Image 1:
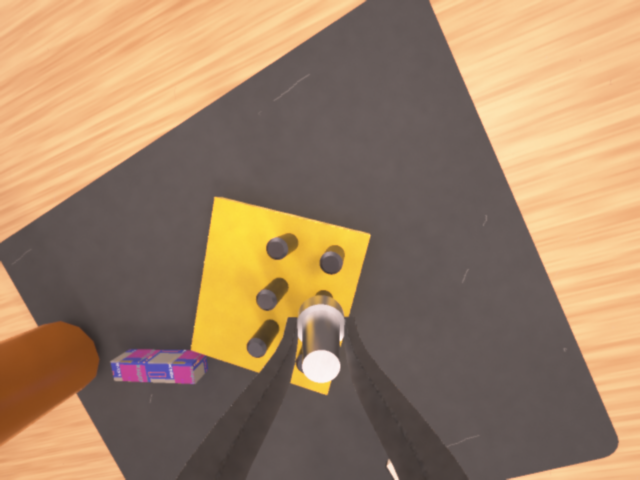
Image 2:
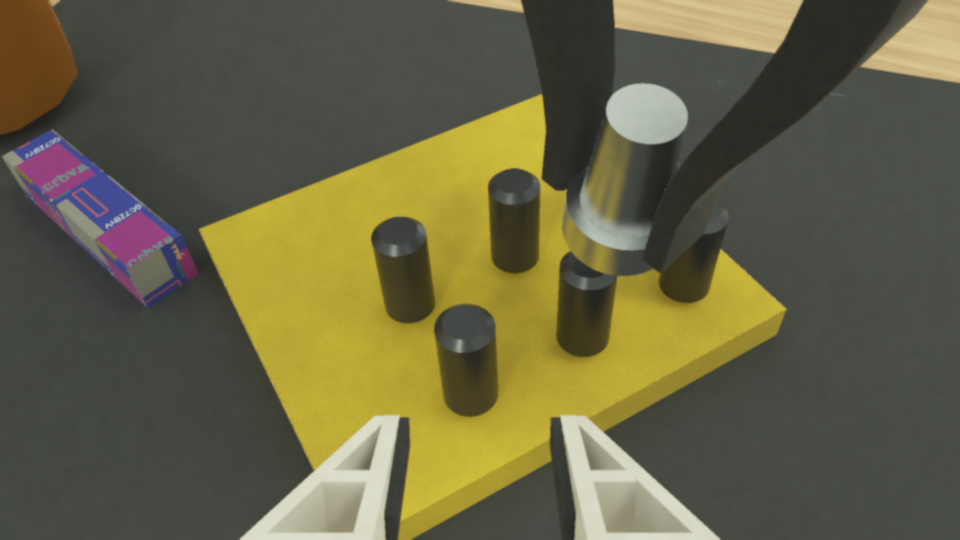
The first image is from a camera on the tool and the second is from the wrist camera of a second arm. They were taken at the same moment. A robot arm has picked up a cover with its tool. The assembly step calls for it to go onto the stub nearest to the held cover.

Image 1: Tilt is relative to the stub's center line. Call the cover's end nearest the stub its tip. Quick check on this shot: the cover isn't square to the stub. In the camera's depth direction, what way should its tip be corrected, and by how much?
Away from the camera, 2°

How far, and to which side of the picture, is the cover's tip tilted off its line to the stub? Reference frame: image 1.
10° to the left

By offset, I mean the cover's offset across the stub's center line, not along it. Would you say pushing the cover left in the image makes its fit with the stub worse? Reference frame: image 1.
No

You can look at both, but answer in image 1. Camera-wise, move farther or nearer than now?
Farther

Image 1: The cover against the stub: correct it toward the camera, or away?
away

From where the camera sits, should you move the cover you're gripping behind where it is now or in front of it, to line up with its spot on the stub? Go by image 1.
Behind
